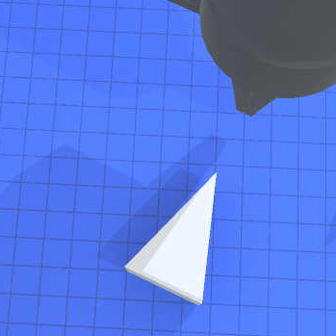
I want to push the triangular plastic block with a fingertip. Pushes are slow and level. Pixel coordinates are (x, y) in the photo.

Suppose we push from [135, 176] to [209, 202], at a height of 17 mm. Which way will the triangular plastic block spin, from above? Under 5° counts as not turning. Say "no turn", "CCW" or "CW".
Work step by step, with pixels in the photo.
In the photo, it goes mostly right.
The center of mass is at [180, 250].
The push's line passes above the center of mass.
Pushing right, above the center of mass, turns it clockwise.
Answer: CW
